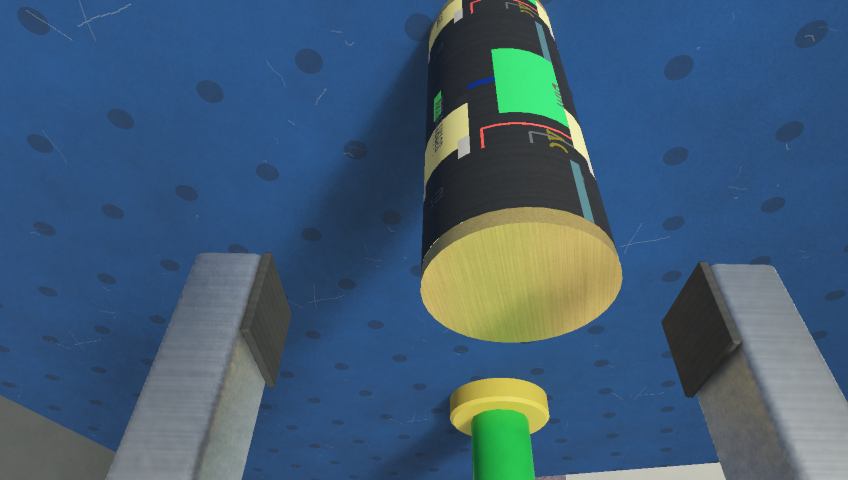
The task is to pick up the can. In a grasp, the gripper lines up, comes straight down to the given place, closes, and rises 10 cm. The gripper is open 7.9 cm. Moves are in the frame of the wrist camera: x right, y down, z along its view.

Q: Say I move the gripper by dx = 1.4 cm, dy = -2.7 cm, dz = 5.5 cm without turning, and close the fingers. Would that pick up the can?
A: Yes
